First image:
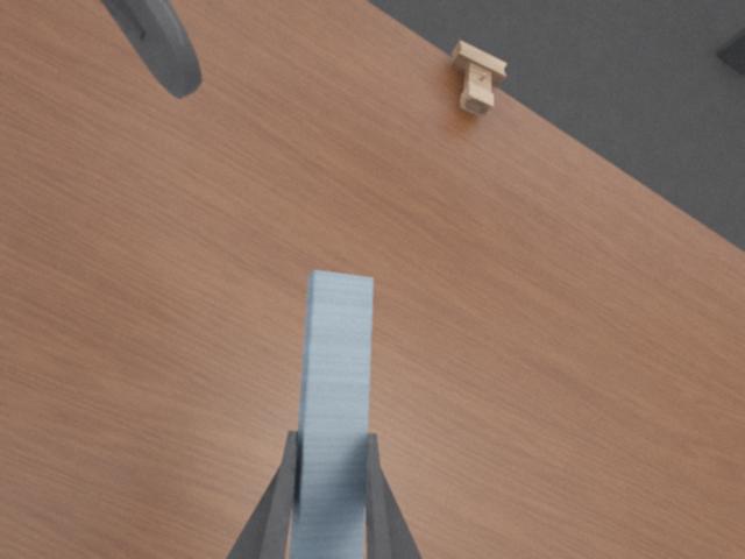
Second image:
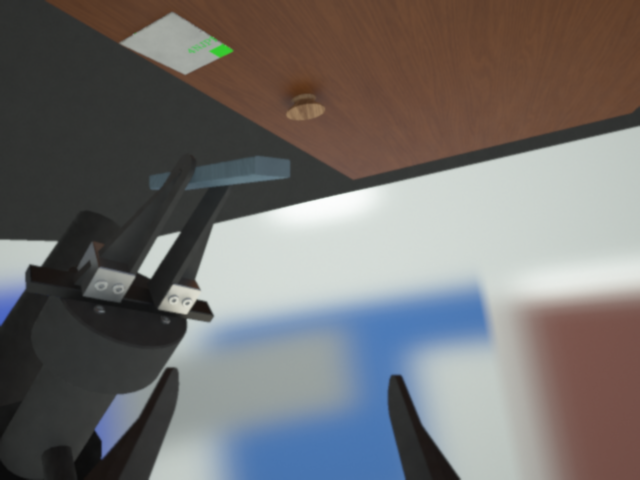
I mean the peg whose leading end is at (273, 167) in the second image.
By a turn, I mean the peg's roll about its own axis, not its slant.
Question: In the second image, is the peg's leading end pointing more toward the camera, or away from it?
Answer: toward

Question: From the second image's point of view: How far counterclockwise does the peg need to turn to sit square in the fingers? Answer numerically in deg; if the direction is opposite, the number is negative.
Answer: -19
